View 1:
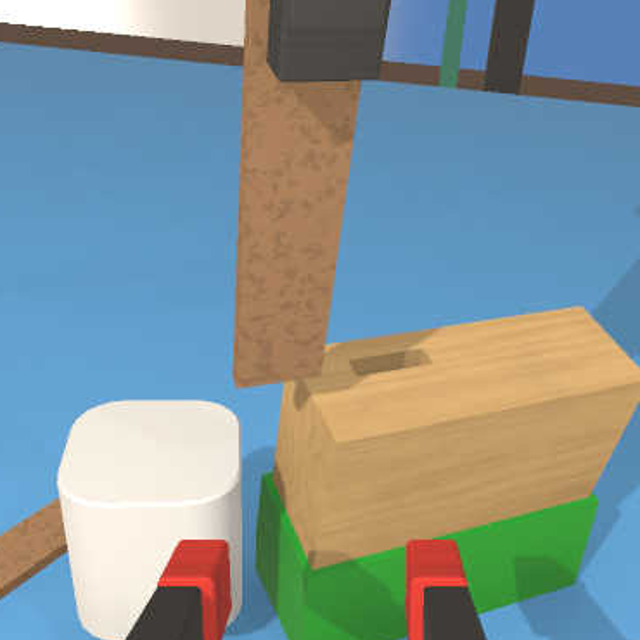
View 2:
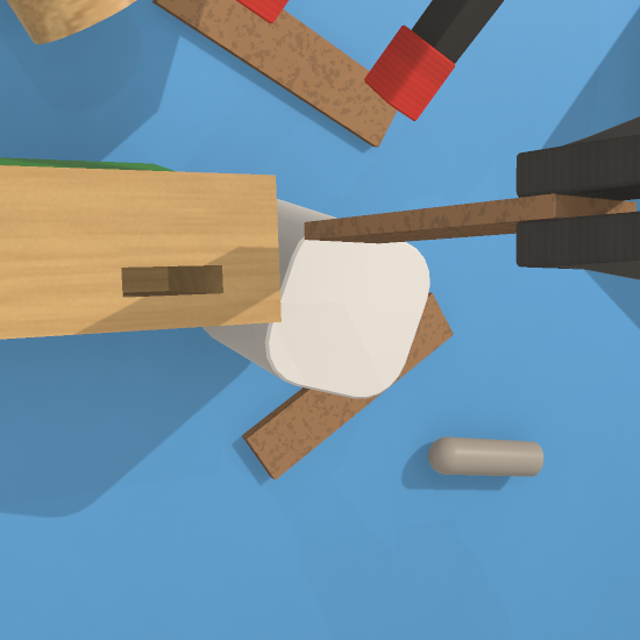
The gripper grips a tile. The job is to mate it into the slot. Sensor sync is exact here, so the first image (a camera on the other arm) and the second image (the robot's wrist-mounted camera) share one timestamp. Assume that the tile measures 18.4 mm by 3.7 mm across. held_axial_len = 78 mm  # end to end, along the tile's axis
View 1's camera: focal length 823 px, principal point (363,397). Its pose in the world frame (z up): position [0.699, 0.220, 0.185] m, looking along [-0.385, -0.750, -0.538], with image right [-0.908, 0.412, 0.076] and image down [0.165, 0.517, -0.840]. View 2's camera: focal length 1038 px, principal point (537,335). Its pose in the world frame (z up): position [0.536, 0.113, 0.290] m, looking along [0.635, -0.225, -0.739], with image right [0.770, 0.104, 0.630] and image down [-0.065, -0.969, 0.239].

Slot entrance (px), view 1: (390,362)
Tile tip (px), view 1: (277,377)
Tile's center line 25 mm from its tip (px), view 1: (285,283)
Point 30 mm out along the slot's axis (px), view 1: (414,258)
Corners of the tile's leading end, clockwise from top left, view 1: (232,377), (315,365), (320,377), (236,389)
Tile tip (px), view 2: (342,233)
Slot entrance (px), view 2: (173,280)
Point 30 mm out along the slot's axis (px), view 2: (235,282)
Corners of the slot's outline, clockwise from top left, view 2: (121,267), (222,265), (223,293), (122,297)
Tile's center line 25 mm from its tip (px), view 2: (407,227)
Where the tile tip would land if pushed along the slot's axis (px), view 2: (319,234)
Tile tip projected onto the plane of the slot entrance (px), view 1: (273,411)

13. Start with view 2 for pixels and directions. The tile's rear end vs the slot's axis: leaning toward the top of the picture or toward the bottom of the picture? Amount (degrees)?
1° up

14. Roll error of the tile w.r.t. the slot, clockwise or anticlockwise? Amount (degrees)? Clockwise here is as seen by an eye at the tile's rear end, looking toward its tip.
3° clockwise

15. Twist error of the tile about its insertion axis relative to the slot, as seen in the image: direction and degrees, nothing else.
clockwise 3°

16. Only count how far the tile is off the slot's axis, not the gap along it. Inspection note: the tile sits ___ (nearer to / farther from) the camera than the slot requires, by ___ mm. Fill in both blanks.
Farther from, 33.2 mm

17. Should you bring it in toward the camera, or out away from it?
In toward the camera

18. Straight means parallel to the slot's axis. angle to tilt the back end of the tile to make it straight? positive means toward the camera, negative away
+2°

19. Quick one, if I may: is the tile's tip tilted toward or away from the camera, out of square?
Toward

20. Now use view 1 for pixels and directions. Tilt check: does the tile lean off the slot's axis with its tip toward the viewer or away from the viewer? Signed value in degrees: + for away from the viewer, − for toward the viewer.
2
